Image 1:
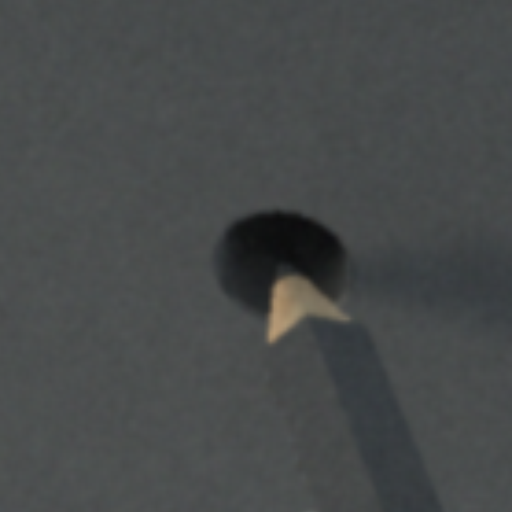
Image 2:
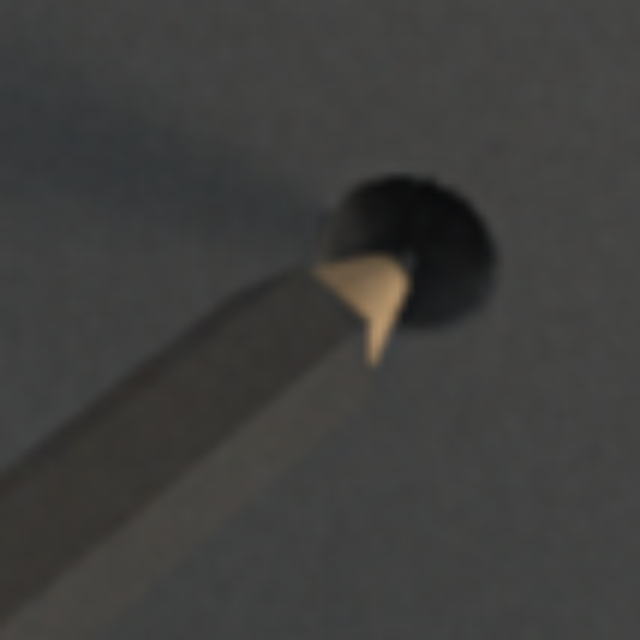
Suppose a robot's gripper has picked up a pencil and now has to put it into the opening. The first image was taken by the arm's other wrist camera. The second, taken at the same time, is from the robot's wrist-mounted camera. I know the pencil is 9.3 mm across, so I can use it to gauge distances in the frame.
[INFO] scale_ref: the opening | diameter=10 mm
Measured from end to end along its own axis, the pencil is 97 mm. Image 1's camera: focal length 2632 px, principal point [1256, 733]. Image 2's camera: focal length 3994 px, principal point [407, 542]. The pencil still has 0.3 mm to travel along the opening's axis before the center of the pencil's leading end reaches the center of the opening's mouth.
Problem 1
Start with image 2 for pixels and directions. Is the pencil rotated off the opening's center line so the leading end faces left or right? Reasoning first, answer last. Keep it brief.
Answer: Leading end at [406, 259]
30 mm back along its center line: [146, 472]
If it were straight, that would be at [288, 548]
The difference has a component of 161.5 px left
At about 19.76 px/mm, that's 161.5 / 19.76 = 8.2 mm
Its back end leans asin(8.2 / 30) = 16° that way, so its leading end points right
Answer: right
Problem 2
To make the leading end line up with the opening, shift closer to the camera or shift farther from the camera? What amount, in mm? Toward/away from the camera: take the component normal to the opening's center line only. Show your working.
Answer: Image 2: leading end at [406, 259], opening at [407, 255]
Image 1: leading end at [283, 268], opening at [284, 267]
Let g be the gap along the axis, d the offset away from image 2's camera, and s the offset to the right in image 2
s ≈ 0.0 mm
In image 2 it looks 0.3 mm out along the axis: 0.52 g + 0.85 d = 0.3
In image 1 it looks 0.0 mm out along the axis: 0.53 g - 0.85 d = 0.0
Solving: g = 0.3 mm, d = 0.2 mm
Answer: closer, 0.2 mm
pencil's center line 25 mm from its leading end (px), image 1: [358, 460]
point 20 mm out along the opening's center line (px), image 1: [266, 411]
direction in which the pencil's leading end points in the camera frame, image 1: [-0.44, -0.67, 0.59]
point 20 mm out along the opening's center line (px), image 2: [332, 439]
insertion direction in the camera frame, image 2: [0.20, -0.55, 0.81]
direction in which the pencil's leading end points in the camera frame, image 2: [0.44, -0.42, 0.80]
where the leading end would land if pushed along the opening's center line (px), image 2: [407, 257]
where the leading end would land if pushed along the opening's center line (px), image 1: [284, 266]
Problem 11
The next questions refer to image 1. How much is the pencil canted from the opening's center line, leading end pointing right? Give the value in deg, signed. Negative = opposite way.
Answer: -16
